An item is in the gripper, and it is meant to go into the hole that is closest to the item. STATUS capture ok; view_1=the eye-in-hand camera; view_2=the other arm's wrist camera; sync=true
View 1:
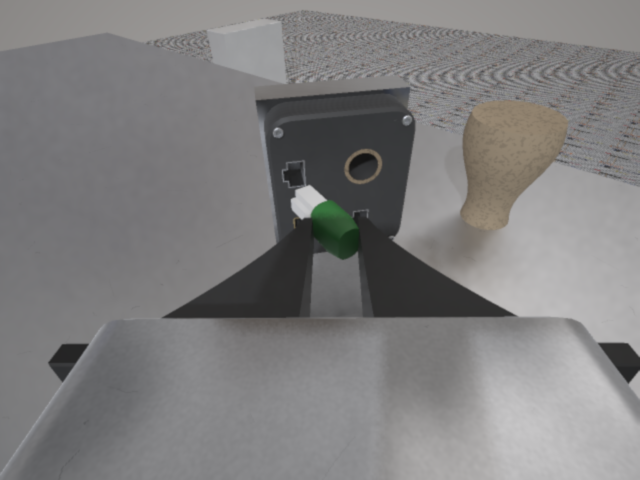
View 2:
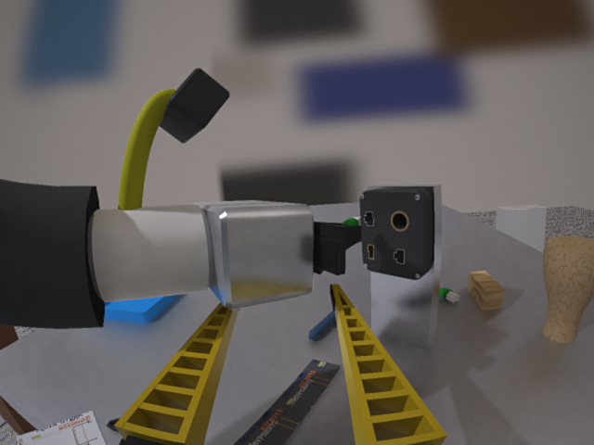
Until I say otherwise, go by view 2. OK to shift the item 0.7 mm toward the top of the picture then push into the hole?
No. Swing the item's back end 7° toward the top of the picture and 21° further from the camera, pivoting on its leading end. Then make that move, and slide it straight in.
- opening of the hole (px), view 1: (296, 174)
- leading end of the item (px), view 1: (303, 199)
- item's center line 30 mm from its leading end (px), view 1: (345, 240)
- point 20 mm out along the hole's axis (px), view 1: (302, 199)
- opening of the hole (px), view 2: (369, 219)
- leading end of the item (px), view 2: (357, 223)
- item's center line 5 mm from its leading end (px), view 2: (355, 225)
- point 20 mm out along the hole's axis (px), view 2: (356, 223)
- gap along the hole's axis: 19.1 mm
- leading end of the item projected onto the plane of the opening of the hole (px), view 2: (370, 219)
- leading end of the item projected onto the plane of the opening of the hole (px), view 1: (297, 175)
